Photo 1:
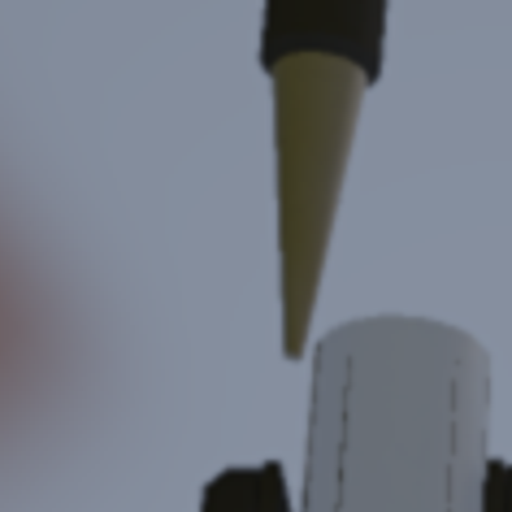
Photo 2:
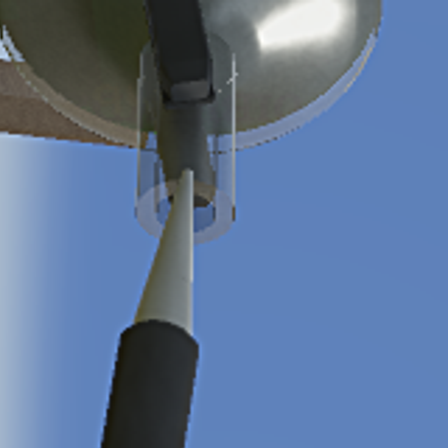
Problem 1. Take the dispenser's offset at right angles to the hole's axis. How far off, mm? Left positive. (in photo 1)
7 mm
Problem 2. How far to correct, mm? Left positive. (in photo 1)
-7 mm
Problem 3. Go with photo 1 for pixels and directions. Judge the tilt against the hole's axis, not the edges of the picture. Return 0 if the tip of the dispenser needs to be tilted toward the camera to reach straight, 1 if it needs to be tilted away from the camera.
0
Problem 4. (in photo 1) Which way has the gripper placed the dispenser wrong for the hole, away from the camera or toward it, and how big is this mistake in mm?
Away from the camera, 2 mm.
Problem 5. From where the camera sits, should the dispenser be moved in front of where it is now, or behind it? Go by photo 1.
in front
